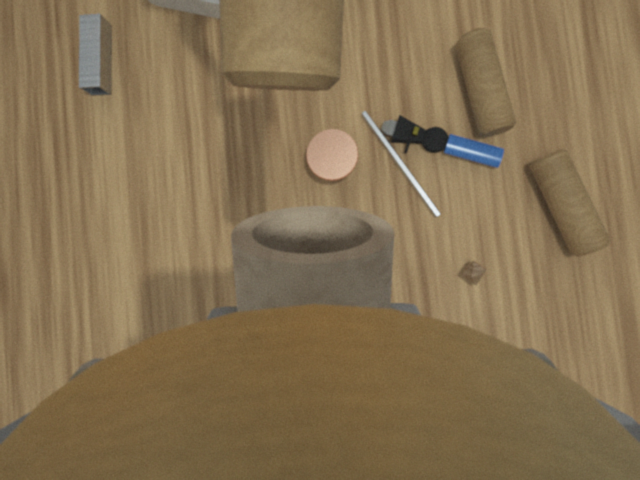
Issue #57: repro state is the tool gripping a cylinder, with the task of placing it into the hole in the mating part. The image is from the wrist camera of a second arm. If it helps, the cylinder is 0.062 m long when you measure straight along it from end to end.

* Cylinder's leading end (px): (281, 87)
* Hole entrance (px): (312, 230)
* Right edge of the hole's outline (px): (372, 228)
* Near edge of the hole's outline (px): (315, 253)
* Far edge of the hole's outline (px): (310, 211)
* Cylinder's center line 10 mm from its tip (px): (282, 29)
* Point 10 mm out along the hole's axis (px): (311, 181)
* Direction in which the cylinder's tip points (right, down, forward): [-0.04, 0.96, 0.28]
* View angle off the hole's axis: 69.8°
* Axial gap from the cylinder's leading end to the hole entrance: 26.8 mm
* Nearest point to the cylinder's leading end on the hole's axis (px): (310, 88)
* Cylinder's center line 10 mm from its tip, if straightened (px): (278, 28)
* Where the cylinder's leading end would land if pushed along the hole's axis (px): (286, 223)
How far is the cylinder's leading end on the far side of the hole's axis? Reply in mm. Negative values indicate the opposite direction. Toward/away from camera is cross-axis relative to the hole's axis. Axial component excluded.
4.4
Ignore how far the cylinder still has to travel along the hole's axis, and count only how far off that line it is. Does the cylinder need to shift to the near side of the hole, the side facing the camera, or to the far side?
near
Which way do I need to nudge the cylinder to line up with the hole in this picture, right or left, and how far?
Right, 5.3 mm
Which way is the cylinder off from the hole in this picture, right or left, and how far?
Left, 5.3 mm
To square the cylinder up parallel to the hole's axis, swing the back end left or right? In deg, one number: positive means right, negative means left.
-3.1
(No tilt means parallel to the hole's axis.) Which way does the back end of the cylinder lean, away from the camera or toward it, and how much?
Away from the camera, 5.1 degrees.
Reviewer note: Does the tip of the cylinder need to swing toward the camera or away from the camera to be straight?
The tip needs to swing 5.1° away from the camera.
